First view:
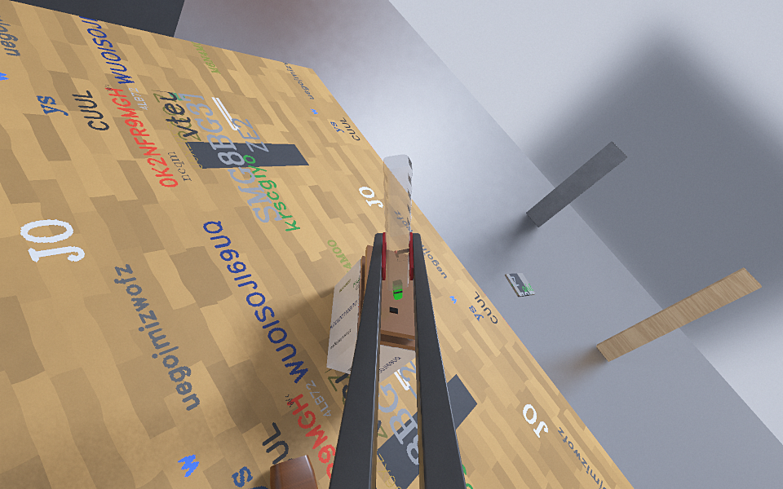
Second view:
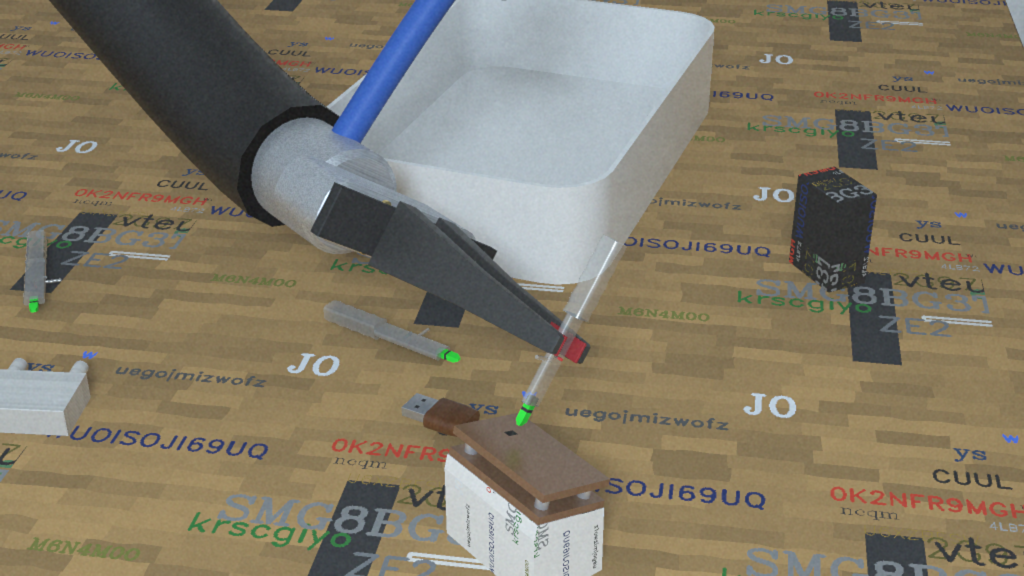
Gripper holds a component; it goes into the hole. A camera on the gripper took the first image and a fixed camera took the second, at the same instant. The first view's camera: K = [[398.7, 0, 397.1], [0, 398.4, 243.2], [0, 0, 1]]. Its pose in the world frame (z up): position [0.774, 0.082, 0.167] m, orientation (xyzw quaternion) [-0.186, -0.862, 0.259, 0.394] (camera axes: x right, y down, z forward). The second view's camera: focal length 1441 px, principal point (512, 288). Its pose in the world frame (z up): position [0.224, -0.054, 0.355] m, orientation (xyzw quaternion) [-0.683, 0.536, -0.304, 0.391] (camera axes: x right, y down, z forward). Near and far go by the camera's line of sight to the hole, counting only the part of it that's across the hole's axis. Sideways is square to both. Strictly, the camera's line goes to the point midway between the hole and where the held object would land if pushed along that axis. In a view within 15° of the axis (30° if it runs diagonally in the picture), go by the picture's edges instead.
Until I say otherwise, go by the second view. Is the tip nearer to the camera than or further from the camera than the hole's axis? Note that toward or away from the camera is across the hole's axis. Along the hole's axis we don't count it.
nearer

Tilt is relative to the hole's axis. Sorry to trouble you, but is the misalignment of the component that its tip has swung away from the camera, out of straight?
No

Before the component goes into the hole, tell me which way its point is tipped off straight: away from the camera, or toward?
Toward

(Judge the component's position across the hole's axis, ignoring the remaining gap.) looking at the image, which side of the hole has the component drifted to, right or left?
right

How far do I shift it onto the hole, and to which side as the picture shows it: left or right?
2.2 mm to the left

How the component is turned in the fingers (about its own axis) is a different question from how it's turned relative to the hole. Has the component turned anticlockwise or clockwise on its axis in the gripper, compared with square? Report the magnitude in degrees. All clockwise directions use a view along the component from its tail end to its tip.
Can't tell exactly from this view: probably between 10 degrees anticlockwise and 47 degrees anticlockwise. A closer look or another angle would help.

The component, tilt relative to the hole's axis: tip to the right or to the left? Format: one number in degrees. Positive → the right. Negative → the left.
-15

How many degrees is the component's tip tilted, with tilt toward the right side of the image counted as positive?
-15°

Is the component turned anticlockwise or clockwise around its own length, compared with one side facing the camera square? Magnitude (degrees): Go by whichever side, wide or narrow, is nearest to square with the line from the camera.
Unclear from this view: somewhere between 43 degrees clockwise and 1 degree anticlockwise. A closer look or another angle would help.

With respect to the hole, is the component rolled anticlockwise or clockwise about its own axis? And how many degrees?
Hard to tell from this view: probably between 11 degrees clockwise and 27 degrees anticlockwise. A closer look or another angle would help.
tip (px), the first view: (397, 298)
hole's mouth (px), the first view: (393, 310)
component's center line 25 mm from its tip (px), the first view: (397, 262)
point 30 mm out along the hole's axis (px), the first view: (419, 270)
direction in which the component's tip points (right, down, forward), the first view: [0.00, 0.71, 0.70]
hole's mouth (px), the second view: (510, 433)
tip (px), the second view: (518, 425)
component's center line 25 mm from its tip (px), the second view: (550, 364)
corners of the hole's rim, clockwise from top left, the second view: (503, 432), (512, 430), (518, 434), (509, 436)
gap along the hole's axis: 5.0 mm
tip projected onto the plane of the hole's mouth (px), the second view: (516, 437)
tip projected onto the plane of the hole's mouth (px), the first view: (393, 304)

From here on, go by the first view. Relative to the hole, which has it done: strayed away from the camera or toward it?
away

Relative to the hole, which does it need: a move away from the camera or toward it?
toward
